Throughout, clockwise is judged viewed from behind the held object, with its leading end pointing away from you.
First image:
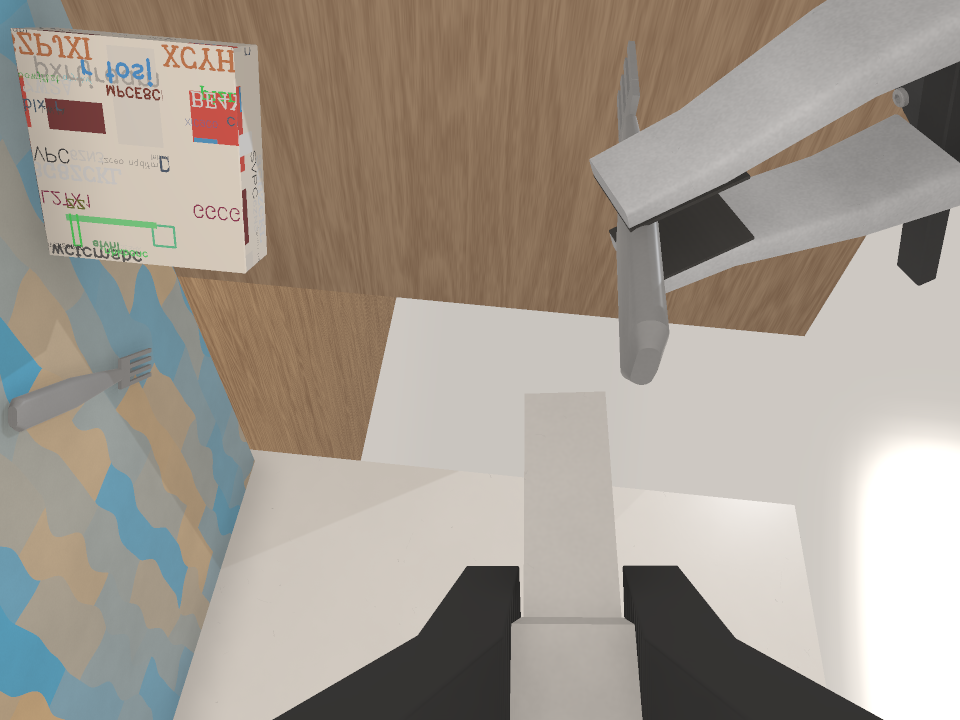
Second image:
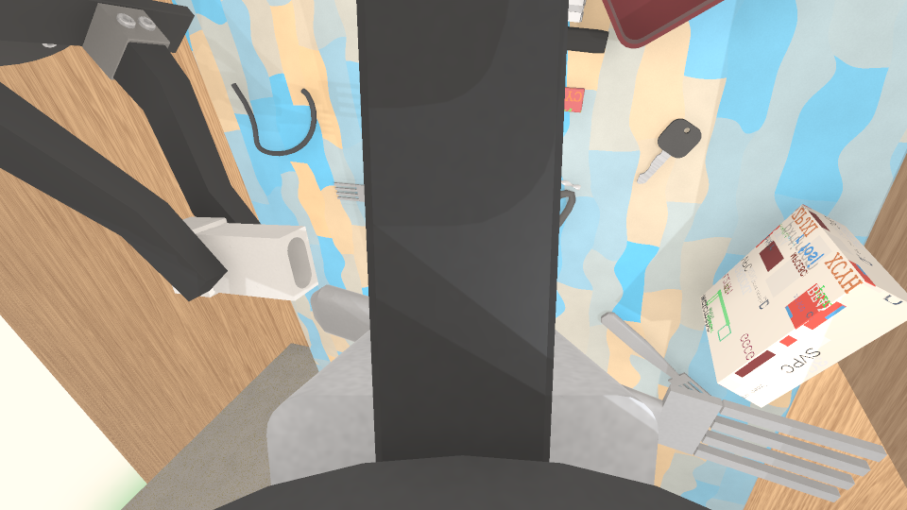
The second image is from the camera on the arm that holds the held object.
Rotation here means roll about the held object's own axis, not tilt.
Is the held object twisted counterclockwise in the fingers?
Yes
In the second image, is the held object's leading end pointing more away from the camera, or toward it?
Away
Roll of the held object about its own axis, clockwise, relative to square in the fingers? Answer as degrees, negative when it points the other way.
-22.1
